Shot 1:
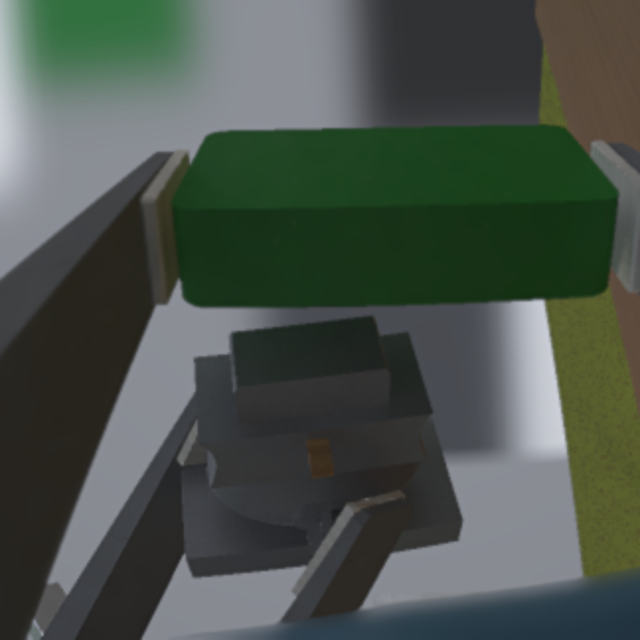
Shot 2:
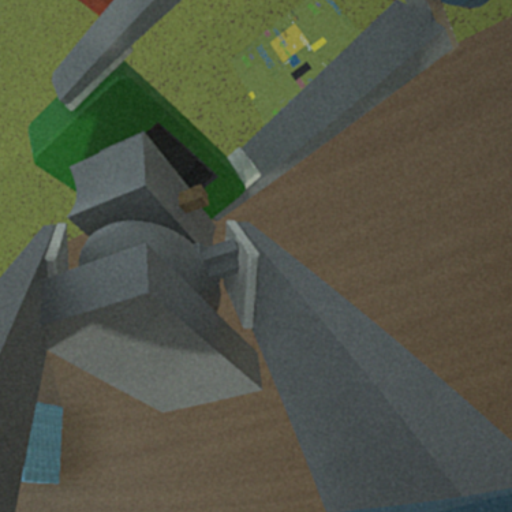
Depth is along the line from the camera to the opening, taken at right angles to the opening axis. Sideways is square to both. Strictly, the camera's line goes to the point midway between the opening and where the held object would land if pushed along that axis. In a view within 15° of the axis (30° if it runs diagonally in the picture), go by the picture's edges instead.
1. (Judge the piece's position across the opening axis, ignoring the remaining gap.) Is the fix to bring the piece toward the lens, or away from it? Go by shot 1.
Away from the lens, 0.8 mm.
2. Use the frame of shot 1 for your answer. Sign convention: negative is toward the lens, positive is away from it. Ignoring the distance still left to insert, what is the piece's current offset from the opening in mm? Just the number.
-0.8
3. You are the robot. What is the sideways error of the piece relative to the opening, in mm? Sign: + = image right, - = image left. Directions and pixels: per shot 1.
-16.9 mm
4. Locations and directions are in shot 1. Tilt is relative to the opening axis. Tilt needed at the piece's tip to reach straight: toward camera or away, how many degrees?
Away, 16°
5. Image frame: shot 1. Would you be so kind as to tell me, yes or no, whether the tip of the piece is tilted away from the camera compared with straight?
No
